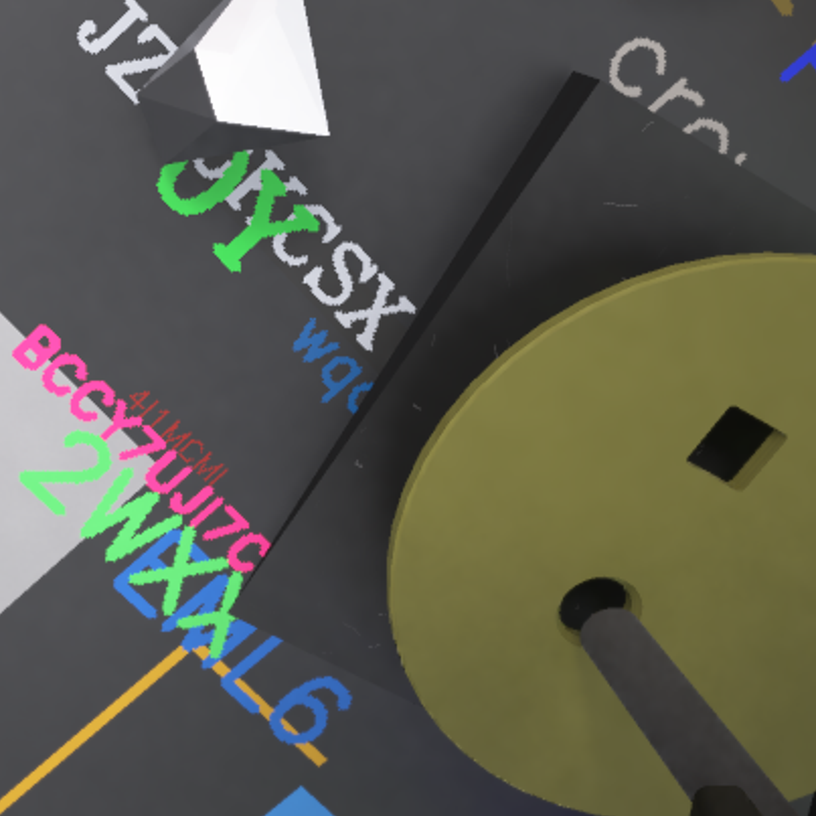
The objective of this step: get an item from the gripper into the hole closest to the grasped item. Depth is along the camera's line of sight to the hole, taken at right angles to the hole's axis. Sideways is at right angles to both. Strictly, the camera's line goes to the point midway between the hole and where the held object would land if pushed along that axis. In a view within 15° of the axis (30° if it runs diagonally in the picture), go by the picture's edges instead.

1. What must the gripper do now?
It's lined up and straight, so push it straight in.

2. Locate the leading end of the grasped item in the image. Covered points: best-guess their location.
x=607, y=629

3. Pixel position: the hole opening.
x=599, y=613

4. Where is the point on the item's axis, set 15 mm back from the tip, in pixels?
x=696, y=747

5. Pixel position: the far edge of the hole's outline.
x=617, y=636

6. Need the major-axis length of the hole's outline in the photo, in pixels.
74 px

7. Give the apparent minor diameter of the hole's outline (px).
59 px

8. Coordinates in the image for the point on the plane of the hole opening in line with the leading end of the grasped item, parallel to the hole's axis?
x=598, y=617

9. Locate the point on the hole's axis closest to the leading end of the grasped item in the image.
x=608, y=625
